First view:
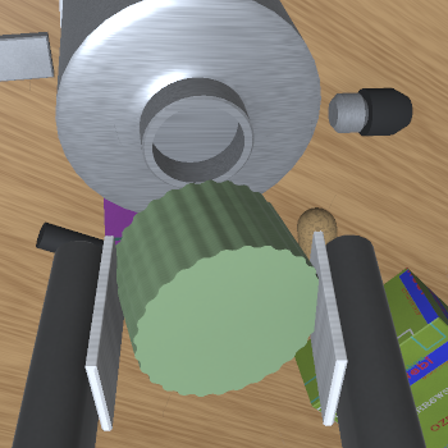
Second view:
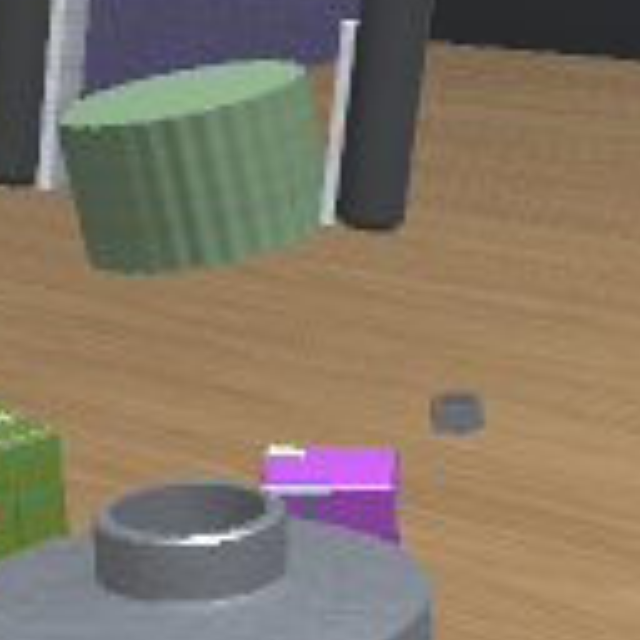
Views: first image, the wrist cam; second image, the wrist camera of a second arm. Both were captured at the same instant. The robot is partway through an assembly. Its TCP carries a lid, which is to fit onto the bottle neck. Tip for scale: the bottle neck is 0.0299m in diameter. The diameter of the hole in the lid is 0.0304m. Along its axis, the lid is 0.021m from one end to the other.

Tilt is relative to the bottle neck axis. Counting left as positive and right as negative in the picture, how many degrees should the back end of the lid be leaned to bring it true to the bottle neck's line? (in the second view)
-9.1°
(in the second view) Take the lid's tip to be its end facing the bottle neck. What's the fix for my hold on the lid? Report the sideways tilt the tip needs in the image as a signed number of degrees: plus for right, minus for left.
-9.1°
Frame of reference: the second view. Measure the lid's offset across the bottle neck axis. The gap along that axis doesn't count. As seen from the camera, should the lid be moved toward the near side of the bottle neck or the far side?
far
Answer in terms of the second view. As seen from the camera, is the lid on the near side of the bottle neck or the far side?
near
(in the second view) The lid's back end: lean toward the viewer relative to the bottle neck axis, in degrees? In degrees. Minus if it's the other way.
3.6
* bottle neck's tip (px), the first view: [198, 146]
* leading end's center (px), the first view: [199, 254]
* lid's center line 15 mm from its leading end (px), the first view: [222, 304]
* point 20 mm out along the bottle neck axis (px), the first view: [210, 194]
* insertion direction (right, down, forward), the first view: [-0.16, -0.60, 0.79]
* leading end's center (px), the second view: [210, 234]
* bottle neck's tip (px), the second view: [189, 508]
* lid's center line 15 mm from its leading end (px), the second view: [188, 132]
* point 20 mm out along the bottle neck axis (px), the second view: [182, 382]
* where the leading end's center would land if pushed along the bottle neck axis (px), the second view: [224, 515]
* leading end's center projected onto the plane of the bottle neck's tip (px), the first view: [176, 137]
